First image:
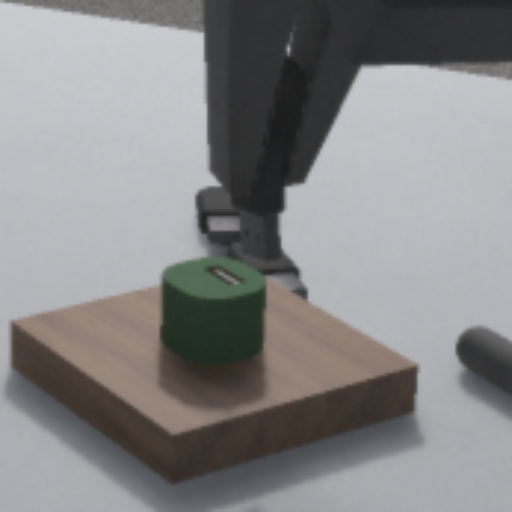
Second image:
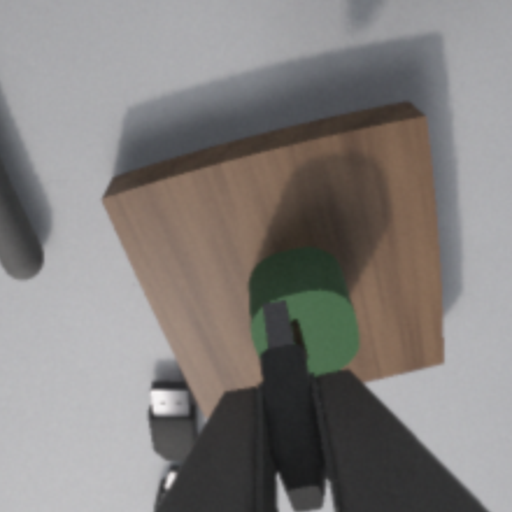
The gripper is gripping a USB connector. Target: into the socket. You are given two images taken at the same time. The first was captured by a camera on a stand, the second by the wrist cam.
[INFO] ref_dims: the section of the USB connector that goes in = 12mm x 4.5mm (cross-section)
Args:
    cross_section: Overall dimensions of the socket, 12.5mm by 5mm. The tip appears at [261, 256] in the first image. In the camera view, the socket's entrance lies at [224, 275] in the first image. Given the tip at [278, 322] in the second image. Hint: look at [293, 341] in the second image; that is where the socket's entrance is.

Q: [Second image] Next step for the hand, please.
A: Swing the USB connector's back end 10° toward the viewer, pivoting on its tip. Roll it 4° anticlockwise, as seen from its back end. Move the USB connector 2 mm to the right and 14 mm away from the viewer. Then push it straight in.
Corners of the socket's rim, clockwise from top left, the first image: [202, 268], [218, 264], [246, 281], [230, 285]
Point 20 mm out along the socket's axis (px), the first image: [227, 201]
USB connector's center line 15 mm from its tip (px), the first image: [258, 197]
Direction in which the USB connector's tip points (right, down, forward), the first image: [0.06, 0.97, 0.25]
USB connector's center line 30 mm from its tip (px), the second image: [300, 462]
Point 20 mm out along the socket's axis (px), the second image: [302, 407]
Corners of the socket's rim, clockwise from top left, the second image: [275, 323], [298, 318], [309, 358], [288, 363]
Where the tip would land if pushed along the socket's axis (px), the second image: [275, 291]
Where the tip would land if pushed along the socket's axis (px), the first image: [259, 294]
